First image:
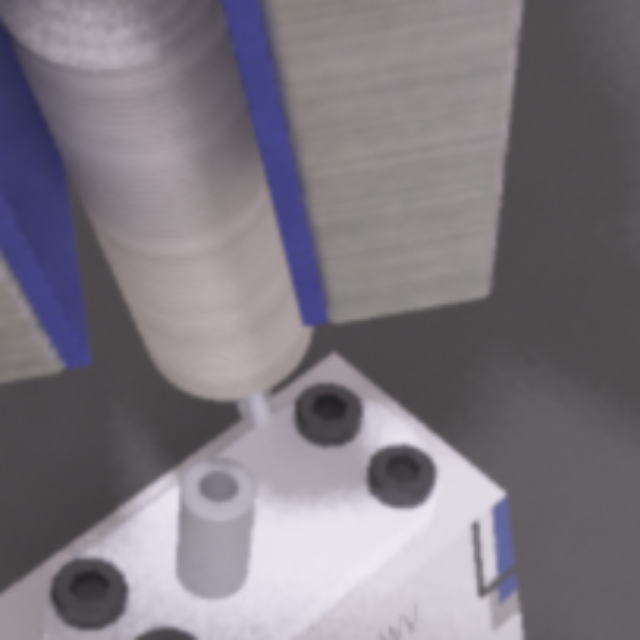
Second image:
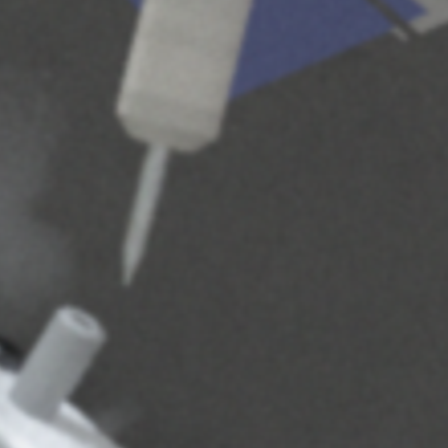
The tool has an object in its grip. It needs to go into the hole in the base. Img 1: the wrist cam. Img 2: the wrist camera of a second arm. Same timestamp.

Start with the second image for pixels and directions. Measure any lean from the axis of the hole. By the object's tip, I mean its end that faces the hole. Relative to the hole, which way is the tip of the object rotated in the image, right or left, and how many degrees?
Right, 17 degrees
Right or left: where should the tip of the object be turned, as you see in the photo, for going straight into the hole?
left
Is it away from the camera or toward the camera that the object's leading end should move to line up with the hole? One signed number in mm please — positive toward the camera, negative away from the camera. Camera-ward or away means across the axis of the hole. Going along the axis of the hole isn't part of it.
-2.4
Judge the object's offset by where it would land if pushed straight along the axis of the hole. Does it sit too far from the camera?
No.
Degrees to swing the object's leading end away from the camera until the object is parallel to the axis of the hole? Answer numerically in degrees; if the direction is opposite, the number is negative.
5
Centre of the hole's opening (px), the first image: (218, 485)
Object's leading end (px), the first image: (263, 425)
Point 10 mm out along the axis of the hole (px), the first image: (224, 400)
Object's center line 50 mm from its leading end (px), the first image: (121, 2)
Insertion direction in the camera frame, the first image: [-0.17, 0.56, 0.81]
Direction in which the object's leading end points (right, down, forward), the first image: [0.00, 0.33, 0.95]
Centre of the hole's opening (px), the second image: (83, 321)
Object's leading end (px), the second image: (125, 285)
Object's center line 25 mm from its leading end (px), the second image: (186, 46)
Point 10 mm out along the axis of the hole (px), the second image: (132, 242)
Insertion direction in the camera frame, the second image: [-0.52, 0.84, 0.15]
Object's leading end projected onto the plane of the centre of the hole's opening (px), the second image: (93, 335)
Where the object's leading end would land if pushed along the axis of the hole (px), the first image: (257, 478)
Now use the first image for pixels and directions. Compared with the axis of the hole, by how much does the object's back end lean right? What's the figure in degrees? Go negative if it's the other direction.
-10
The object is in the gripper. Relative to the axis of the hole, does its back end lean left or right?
Left
